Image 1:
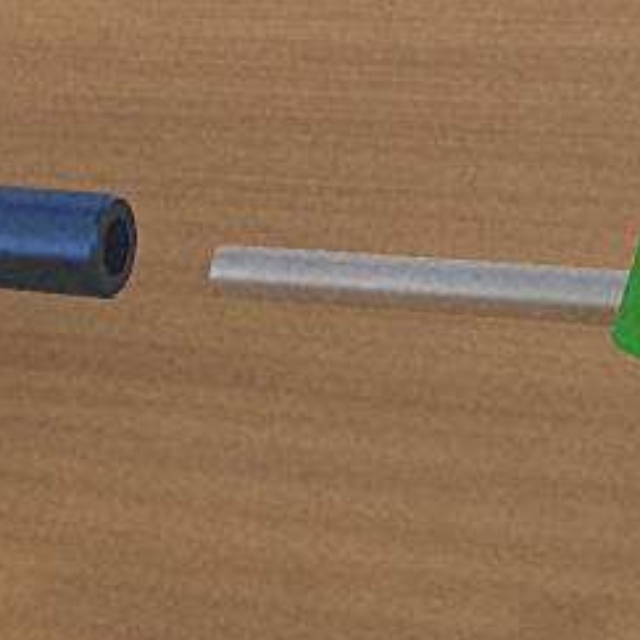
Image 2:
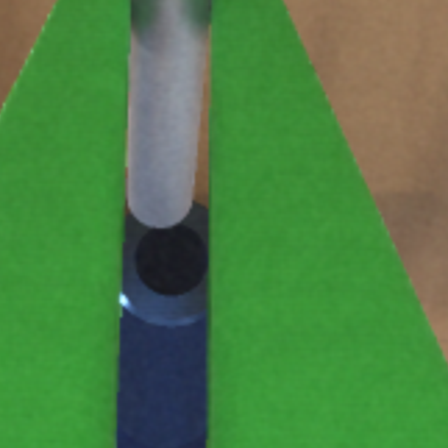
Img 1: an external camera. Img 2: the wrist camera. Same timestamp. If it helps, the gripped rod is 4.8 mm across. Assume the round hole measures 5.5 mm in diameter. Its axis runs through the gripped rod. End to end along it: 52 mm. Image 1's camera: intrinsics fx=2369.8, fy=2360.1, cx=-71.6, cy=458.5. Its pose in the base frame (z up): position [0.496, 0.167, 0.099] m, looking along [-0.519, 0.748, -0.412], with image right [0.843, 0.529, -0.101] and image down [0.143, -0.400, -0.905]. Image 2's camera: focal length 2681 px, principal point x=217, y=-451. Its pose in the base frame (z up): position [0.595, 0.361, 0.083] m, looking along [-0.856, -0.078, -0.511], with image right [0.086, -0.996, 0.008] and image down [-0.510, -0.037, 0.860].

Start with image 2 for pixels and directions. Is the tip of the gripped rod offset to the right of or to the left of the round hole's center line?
left
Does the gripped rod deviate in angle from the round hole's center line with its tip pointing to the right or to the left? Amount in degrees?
0.4° left
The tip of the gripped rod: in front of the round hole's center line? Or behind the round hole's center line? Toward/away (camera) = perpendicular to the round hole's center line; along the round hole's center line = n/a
behind
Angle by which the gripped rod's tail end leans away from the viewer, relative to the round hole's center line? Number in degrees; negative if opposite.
-1.2
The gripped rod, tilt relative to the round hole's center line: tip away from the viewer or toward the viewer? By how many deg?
1.2° away
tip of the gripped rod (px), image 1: x=220, y=270
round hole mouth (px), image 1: x=116, y=246
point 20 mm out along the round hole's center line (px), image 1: x=323, y=264
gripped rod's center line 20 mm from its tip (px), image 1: x=435, y=285
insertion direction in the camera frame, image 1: [-0.87, -0.12, 0.48]
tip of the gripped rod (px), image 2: x=160, y=195
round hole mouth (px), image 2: x=171, y=259
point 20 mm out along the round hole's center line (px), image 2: x=175, y=176
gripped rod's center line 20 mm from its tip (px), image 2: x=165, y=108
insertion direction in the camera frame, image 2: [-0.03, 0.51, 0.86]
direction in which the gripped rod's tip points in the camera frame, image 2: [-0.03, 0.49, 0.87]
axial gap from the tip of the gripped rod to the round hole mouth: 9.8 mm
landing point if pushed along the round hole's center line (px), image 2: x=158, y=234
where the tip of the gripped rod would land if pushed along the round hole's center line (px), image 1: x=122, y=262
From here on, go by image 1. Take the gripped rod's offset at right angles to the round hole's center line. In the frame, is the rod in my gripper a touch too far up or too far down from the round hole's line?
down
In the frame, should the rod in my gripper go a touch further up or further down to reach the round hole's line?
up
